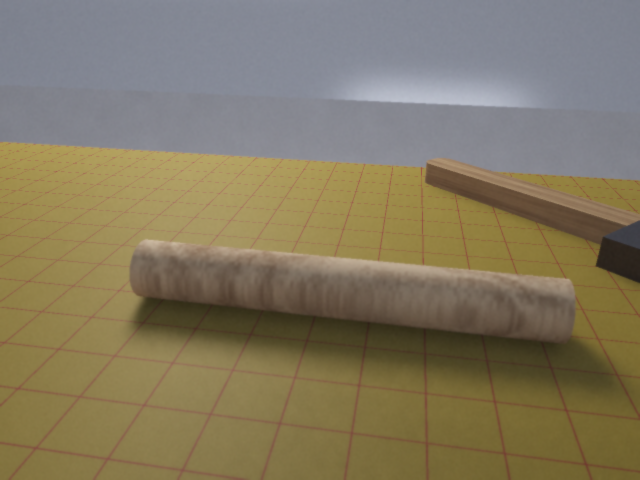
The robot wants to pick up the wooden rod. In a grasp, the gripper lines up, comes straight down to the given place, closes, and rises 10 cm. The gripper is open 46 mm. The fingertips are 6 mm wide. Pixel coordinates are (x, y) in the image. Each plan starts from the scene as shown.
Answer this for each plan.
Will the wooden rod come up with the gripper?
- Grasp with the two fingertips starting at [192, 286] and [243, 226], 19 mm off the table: No
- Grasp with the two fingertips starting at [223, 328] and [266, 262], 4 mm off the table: Yes
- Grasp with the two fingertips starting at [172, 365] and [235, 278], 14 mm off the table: No
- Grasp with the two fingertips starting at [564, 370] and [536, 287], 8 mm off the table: Yes
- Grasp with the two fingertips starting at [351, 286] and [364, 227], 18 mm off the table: No
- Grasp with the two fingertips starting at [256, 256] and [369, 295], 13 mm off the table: No
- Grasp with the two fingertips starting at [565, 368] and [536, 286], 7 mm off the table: Yes
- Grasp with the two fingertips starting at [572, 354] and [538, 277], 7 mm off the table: Yes
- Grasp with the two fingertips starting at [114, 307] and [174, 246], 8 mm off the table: Yes
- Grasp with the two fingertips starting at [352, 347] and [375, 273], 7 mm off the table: Yes
